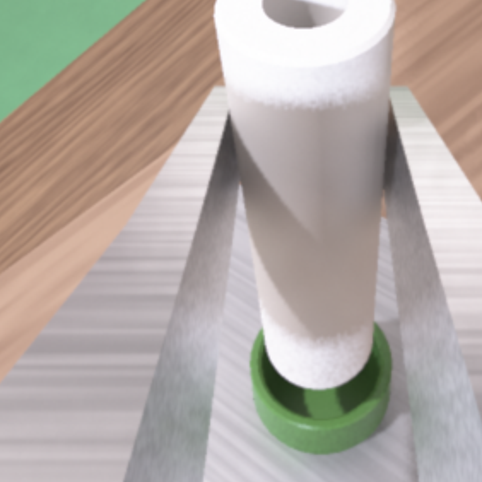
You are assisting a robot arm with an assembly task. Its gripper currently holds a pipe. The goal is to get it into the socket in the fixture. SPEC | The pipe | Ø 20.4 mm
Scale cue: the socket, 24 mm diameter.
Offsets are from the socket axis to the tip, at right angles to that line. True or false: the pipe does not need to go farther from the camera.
False

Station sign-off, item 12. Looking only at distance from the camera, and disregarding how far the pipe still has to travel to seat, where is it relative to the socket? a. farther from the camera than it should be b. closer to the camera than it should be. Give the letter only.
b

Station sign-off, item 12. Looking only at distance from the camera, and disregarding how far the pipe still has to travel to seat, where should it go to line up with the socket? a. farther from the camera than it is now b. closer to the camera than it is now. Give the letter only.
a

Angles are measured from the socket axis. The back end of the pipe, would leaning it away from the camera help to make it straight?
Yes
